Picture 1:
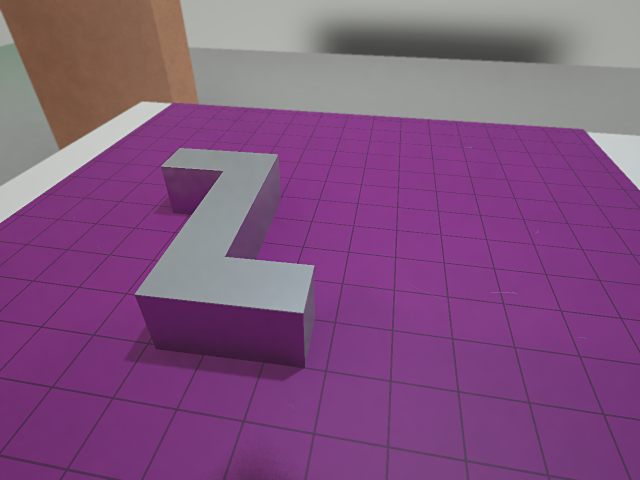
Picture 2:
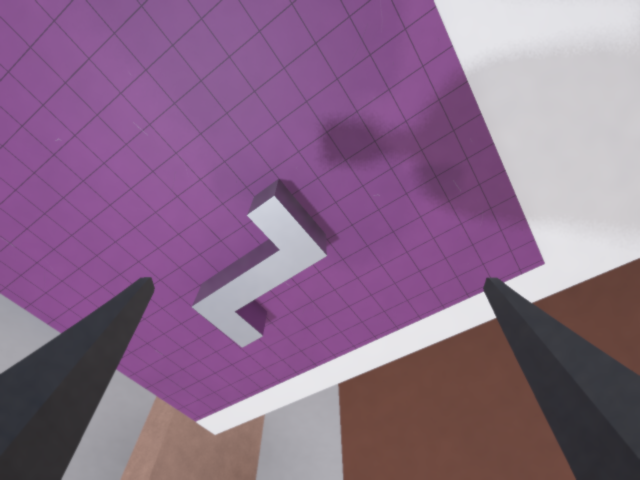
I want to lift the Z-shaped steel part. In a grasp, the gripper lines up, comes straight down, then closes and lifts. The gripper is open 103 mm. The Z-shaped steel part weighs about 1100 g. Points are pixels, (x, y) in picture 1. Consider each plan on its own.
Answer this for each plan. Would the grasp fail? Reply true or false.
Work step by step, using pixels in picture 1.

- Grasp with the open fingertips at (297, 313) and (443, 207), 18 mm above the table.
Way in: a finger hits the Z-shaped steel part at (300, 293).
Answer: true

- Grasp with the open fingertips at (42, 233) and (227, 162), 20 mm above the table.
Way in: clear.
The fingers overlap it by 11 mm from their tips.
They meet a corner or a slope.
That's too steep for friction to hold.
Answer: true

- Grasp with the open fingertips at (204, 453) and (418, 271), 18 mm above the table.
Way in: clear.
Between the pads: nothing. They close 7 mm to the side of it.
Answer: true

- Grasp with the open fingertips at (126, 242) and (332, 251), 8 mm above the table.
Way in: clear.
The fingers overlap it by 22 mm from their tips.
Width at the pads: 24 mm
Once gripped, the pads press on it head-on.
Weight: about 1100 g
Center of mass: (228, 233), 2 mm horizontally from the middle of where it's gripped
The pads can hold that.
Answer: false

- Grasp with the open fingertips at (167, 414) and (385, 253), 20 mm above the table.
Way in: clear.
The fingers overlap it by 10 mm from their tips.
They meet a corner or a slope.
That's too steep for friction to hold.
Answer: true
